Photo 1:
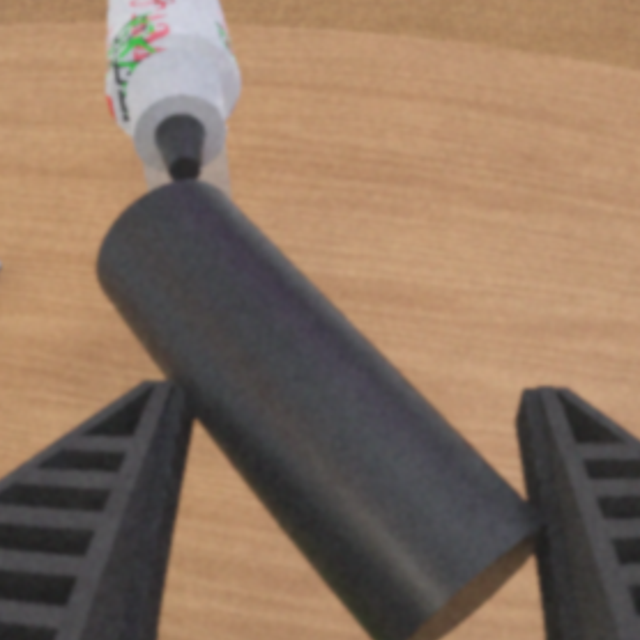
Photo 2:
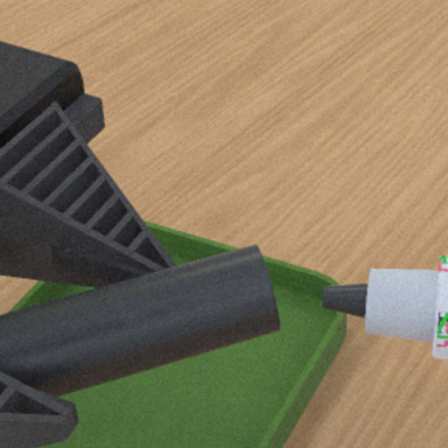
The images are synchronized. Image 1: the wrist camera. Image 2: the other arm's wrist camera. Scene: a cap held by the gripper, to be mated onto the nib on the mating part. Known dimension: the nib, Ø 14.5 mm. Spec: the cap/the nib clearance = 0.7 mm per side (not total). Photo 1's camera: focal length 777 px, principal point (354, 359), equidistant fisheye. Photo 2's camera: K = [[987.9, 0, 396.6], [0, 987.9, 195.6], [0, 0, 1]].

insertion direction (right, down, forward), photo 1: [-0.25, -0.73, 0.64]
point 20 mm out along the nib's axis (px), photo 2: (226, 289)
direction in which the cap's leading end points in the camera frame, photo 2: [0.94, -0.26, 0.22]

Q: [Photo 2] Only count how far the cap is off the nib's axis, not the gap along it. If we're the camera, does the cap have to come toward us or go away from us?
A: toward us
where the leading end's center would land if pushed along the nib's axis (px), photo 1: (159, 188)
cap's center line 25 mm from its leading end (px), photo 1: (286, 386)
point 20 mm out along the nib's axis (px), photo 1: (200, 270)
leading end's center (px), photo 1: (165, 245)
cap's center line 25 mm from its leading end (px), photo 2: (148, 321)

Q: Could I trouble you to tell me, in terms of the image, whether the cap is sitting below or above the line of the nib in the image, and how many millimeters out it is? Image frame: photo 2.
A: Above, 1 mm

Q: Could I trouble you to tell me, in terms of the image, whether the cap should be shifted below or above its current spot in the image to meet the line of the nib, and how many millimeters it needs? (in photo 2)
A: Below, 1 mm
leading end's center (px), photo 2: (268, 287)
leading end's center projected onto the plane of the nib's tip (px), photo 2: (326, 291)

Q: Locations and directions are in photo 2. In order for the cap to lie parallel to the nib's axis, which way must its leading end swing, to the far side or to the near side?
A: near side

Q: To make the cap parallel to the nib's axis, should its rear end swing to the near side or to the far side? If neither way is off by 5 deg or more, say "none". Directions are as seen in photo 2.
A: far side
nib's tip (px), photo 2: (324, 297)

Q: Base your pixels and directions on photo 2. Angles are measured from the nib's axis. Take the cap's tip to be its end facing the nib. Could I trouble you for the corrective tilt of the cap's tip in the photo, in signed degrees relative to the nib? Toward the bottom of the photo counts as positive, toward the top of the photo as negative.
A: +20.6°
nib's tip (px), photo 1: (184, 170)
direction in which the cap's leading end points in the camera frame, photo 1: [-0.62, -0.65, 0.44]

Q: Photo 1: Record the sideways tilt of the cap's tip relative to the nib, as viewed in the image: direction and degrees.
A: Left, 24.1°

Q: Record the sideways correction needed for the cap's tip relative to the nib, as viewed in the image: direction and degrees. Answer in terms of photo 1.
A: Right, 24.1°
